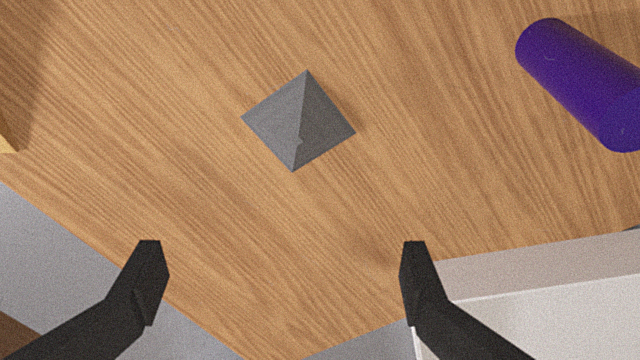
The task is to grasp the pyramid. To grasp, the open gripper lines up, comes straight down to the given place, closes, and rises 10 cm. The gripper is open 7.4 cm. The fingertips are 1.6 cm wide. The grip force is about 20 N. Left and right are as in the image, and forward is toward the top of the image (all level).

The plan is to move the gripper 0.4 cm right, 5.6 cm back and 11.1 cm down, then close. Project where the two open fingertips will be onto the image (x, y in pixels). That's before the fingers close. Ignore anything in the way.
[243, 189] and [367, 190]

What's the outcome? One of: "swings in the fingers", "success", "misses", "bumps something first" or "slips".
misses

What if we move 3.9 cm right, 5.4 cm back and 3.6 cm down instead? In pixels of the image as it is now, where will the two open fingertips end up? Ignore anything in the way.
[298, 283] and [460, 284]

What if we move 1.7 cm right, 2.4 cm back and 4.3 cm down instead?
[245, 222] and [418, 223]
